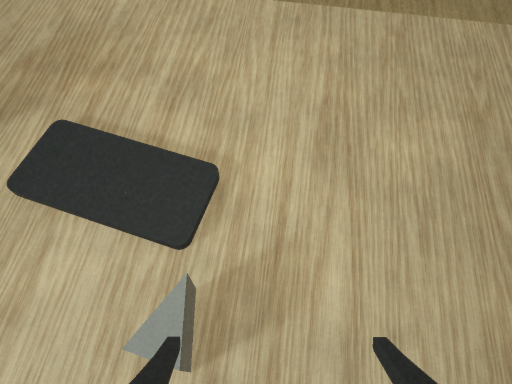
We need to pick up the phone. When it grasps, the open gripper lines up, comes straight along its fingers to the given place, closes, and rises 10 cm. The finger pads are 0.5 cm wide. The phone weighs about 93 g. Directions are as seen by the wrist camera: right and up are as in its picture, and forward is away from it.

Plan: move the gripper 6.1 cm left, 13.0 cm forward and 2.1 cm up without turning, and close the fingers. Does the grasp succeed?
No

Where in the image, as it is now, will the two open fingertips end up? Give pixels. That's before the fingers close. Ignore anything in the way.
[135, 236] and [230, 237]
